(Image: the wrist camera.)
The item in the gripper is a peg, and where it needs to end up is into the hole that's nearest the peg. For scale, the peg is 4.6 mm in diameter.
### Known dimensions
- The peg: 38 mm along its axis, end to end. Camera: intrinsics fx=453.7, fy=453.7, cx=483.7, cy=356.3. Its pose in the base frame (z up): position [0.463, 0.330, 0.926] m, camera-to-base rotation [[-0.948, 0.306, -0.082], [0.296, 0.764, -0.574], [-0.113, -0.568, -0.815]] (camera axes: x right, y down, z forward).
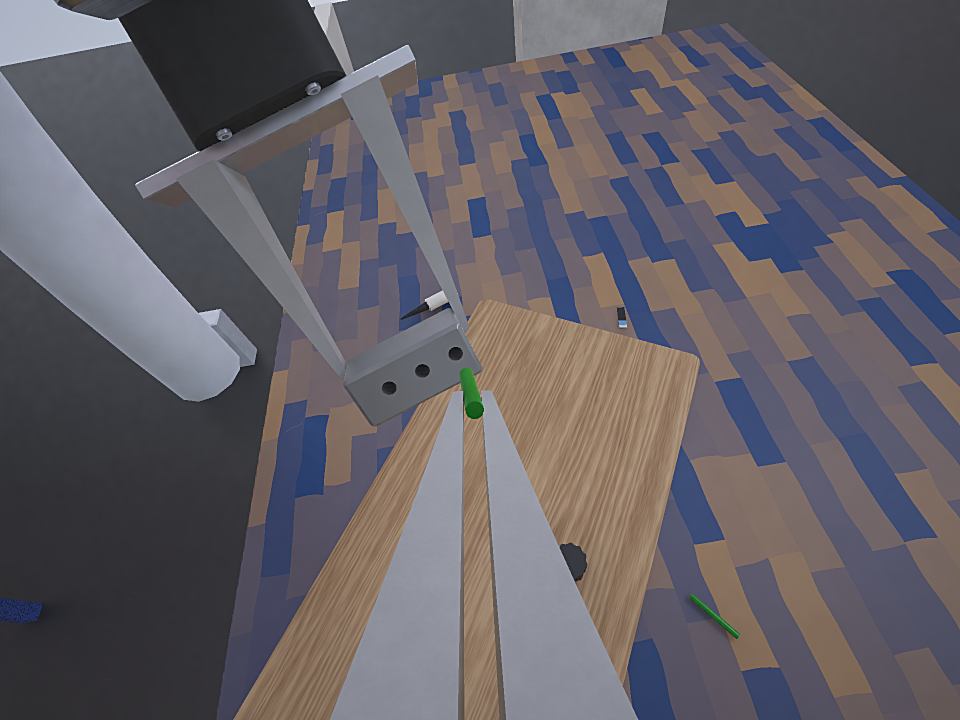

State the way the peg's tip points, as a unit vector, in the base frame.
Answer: [-0.05, -0.74, -0.68]
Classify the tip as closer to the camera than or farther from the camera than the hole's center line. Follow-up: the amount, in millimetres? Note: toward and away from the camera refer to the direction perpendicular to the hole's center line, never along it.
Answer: 1.7 mm closer
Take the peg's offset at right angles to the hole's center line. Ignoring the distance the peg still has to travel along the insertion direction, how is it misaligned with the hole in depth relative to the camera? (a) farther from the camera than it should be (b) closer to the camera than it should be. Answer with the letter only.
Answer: b
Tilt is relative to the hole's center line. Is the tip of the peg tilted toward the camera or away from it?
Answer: away
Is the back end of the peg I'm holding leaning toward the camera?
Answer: Yes.
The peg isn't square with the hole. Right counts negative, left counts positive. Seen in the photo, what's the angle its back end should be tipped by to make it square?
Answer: -2°
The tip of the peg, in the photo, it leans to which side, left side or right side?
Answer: right
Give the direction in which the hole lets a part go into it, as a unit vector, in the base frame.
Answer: [0.00, -0.86, -0.52]
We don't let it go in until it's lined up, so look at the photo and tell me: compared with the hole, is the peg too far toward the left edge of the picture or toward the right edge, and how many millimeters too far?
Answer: Toward the right edge, 0.8 mm
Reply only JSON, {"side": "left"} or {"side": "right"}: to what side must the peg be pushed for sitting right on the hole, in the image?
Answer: {"side": "left"}
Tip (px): (466, 374)
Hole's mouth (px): (455, 353)
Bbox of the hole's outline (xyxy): [448, 346, 462, 360]
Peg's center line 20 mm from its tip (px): (470, 390)
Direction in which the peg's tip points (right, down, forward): [-0.09, -0.19, 0.98]
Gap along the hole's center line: 23.9 mm
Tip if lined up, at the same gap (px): (465, 379)
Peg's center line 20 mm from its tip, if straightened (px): (477, 402)
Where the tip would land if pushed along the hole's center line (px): (456, 349)
